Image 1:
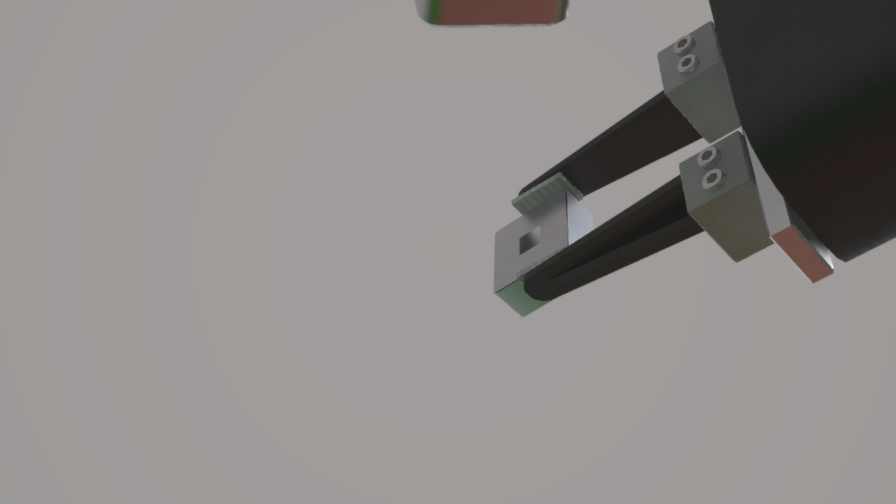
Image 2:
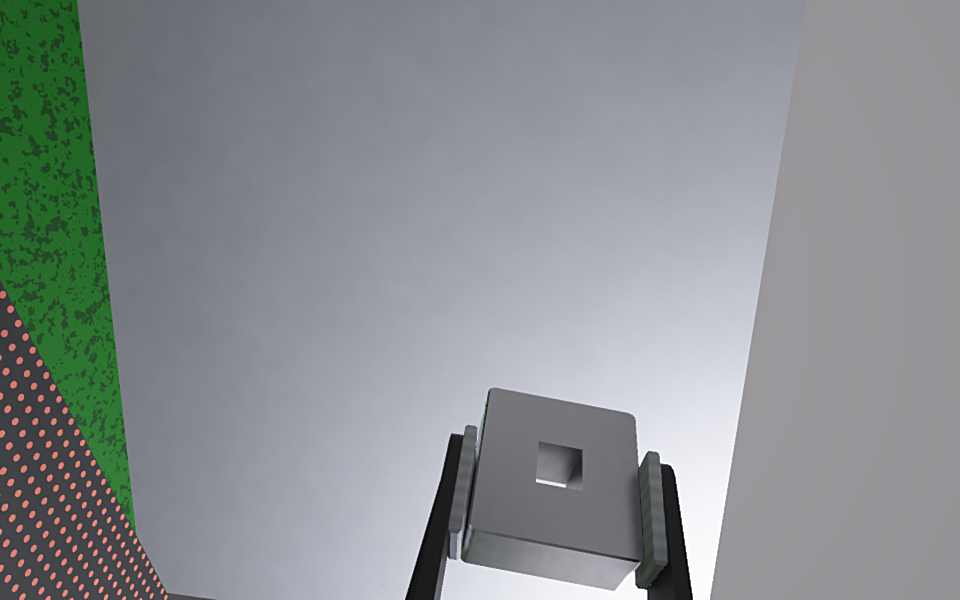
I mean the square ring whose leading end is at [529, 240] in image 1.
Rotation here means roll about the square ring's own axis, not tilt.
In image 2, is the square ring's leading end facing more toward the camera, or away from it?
Toward
